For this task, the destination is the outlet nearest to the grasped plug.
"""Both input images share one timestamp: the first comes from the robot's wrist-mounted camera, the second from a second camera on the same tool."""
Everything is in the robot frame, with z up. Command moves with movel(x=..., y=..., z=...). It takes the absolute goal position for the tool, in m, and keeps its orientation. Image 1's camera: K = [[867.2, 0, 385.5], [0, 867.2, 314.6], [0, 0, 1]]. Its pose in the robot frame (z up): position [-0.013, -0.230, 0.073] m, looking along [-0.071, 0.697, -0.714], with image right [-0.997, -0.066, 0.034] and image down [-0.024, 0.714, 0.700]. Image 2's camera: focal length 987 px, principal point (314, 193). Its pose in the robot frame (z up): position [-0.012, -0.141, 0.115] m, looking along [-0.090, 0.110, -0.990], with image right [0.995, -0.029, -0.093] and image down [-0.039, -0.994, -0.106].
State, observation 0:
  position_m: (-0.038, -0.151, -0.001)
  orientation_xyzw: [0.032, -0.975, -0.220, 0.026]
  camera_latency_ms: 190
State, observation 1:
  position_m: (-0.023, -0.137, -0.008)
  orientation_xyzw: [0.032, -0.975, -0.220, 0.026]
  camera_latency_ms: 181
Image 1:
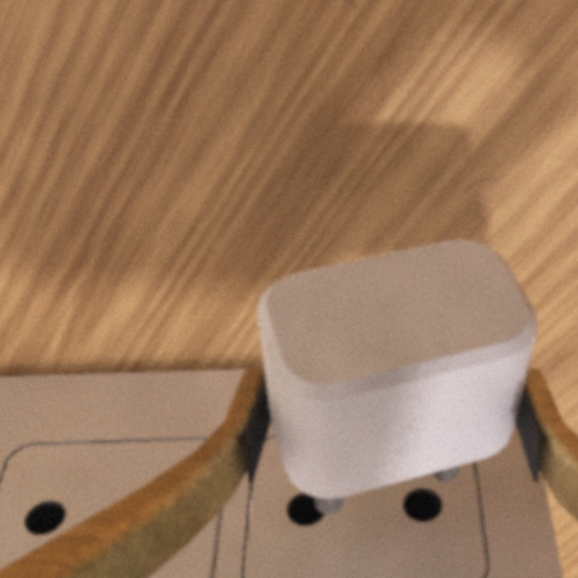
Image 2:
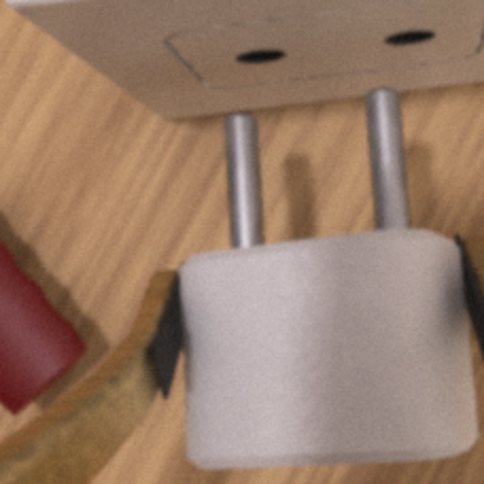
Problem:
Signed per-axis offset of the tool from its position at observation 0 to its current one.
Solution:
(0.015, 0.014, -0.007)
